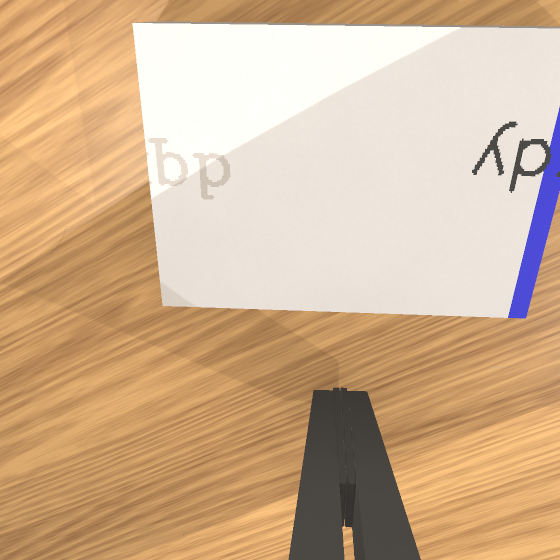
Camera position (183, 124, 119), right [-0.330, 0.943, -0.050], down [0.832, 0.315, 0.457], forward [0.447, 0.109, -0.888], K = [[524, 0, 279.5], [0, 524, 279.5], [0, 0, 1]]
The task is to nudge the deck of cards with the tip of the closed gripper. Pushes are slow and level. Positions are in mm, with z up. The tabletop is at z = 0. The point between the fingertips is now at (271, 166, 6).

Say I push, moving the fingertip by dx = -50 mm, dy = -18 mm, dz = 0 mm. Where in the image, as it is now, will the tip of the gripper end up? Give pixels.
(348, 228)

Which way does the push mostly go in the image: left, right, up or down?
up

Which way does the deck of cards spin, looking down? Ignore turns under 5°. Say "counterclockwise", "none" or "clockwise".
none

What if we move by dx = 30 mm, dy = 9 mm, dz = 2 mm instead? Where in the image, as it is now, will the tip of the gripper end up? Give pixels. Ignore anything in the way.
(329, 493)

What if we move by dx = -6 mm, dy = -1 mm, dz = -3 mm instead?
(344, 383)
